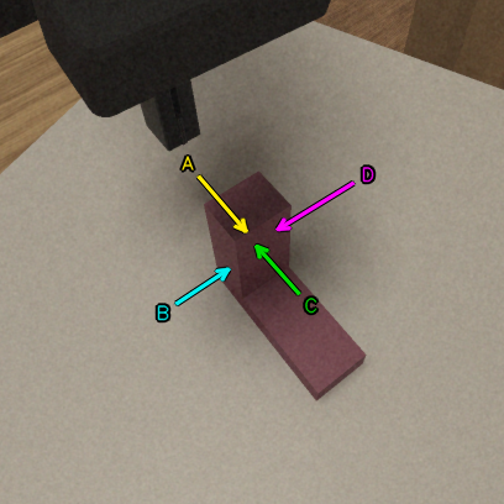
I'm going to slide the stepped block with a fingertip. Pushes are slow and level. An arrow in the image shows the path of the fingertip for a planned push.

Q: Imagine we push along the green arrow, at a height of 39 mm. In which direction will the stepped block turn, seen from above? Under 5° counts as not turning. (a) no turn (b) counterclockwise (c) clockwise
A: a
